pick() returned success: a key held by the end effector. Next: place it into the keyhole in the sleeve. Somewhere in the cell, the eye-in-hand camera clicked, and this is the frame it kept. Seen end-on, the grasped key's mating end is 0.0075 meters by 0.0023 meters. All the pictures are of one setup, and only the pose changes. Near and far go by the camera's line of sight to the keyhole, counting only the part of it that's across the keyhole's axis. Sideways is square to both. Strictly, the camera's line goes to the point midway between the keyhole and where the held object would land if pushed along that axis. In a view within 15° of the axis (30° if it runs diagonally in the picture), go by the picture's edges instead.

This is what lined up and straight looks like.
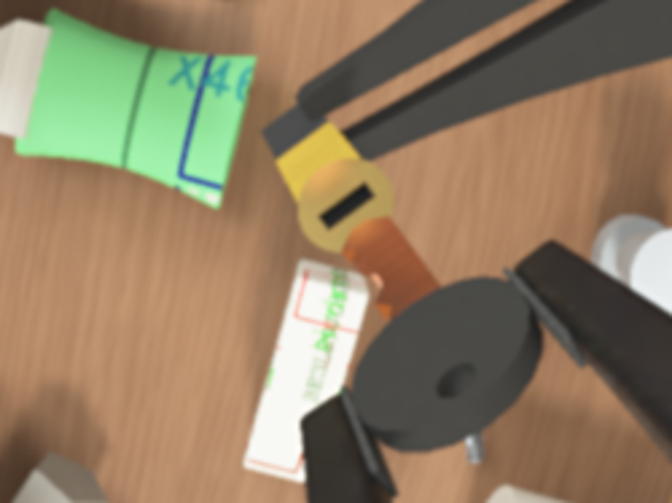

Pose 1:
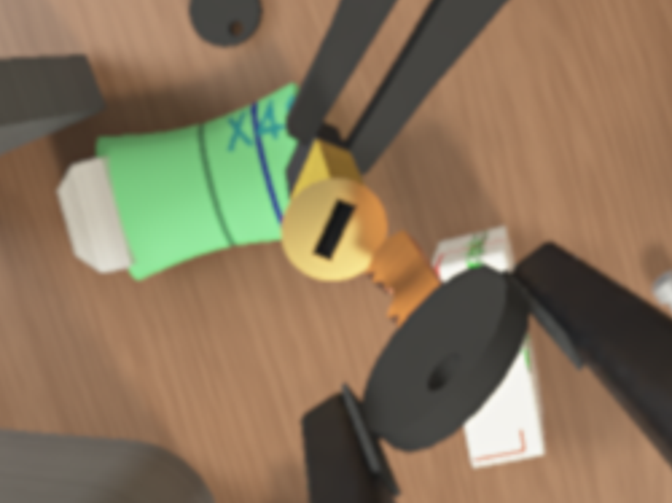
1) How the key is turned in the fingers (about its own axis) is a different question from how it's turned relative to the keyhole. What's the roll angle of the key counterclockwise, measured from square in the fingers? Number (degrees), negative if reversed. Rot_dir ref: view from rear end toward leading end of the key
13.9

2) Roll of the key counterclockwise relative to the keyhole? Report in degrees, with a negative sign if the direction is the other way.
-17.3

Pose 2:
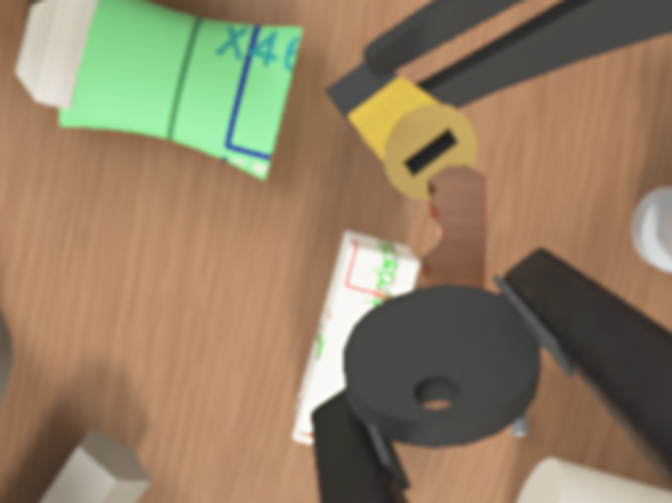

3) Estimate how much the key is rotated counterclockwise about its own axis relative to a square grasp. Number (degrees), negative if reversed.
-26.3

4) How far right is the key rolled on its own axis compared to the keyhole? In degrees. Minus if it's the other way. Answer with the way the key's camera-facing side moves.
26.4

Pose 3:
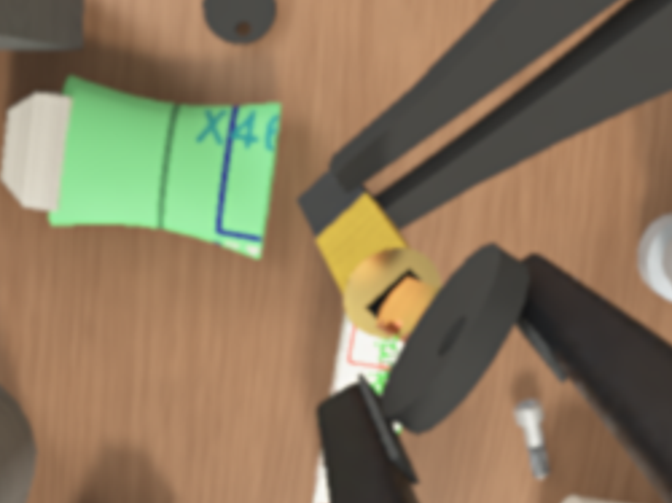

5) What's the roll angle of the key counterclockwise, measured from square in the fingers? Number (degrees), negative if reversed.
20.7

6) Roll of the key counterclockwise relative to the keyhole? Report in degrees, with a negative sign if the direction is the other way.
12.4

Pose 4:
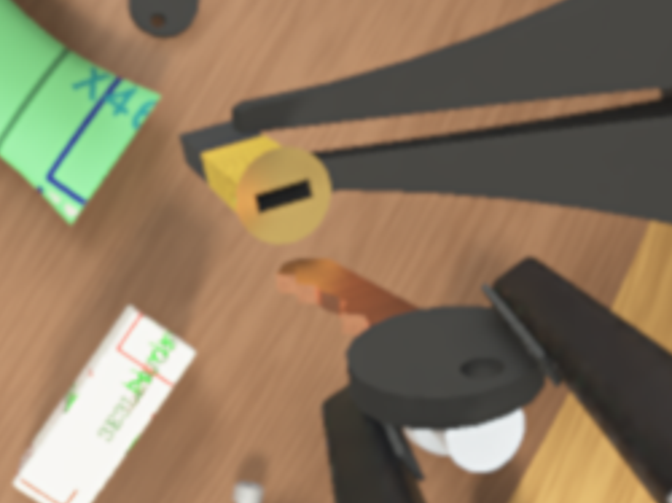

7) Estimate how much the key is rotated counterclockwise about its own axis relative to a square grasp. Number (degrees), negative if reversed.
-29.9

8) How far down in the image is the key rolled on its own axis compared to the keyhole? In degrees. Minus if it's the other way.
-4.6

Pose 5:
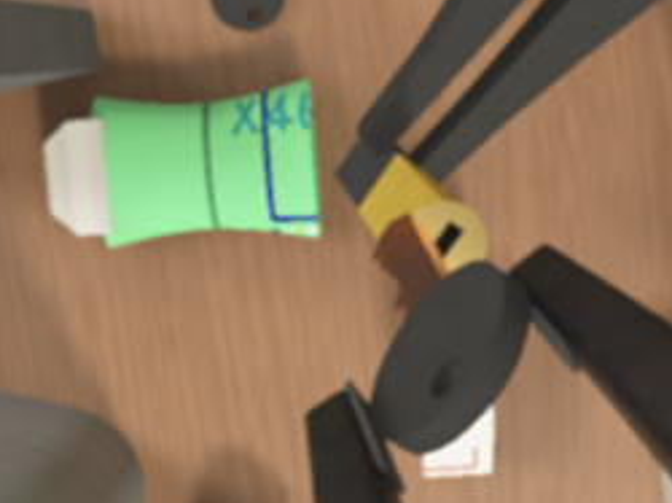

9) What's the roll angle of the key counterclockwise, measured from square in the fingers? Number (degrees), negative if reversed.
19.0

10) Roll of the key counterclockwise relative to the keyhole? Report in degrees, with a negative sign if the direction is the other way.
-0.8

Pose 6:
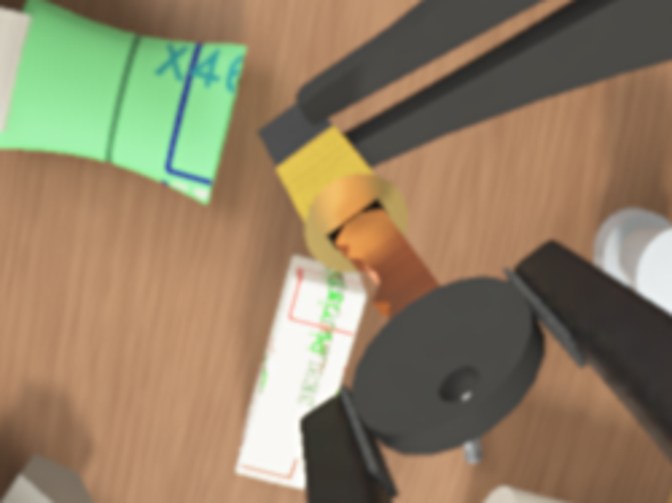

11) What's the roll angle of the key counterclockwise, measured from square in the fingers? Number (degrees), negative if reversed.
0.0

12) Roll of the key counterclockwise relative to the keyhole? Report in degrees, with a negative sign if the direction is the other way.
0.0

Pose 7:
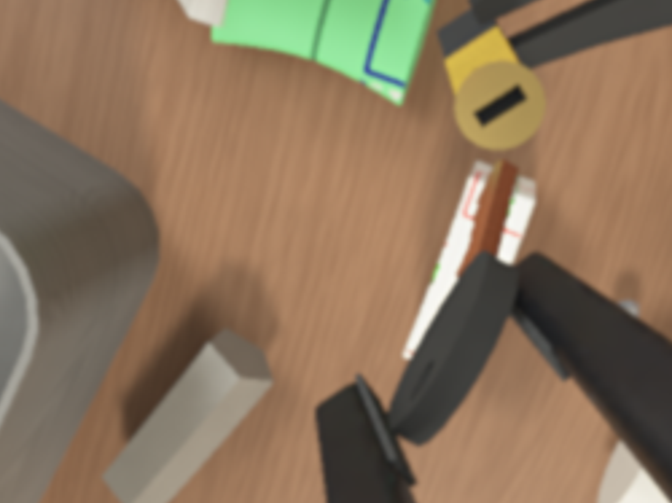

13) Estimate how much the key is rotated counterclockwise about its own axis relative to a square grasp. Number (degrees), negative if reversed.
30.2

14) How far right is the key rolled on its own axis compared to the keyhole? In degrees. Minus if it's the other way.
-31.5
